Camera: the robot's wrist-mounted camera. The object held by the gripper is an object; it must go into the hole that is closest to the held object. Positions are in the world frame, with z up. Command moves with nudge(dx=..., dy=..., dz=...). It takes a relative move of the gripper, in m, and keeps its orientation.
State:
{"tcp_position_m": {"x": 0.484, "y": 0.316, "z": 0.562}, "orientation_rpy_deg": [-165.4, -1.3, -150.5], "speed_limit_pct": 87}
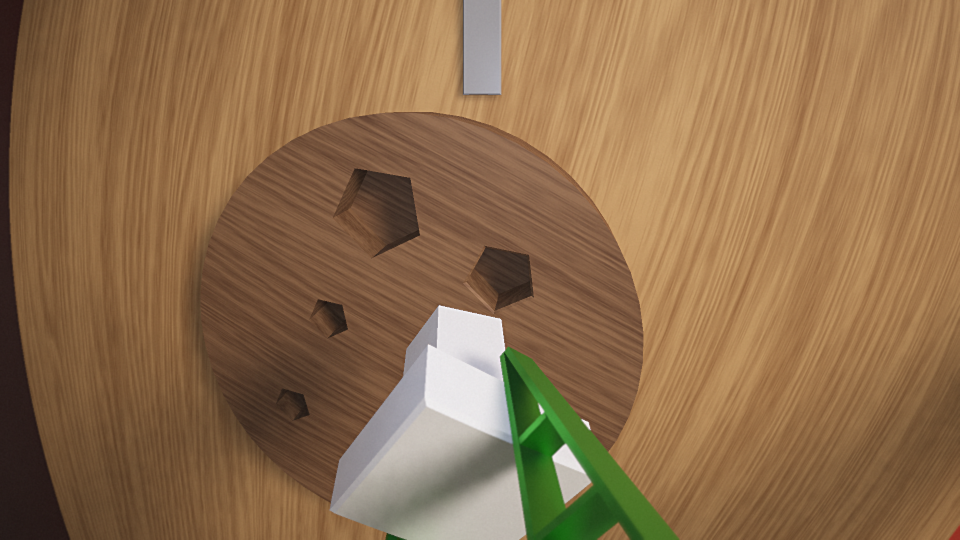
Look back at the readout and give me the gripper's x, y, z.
{"x": 0.484, "y": 0.316, "z": 0.562}
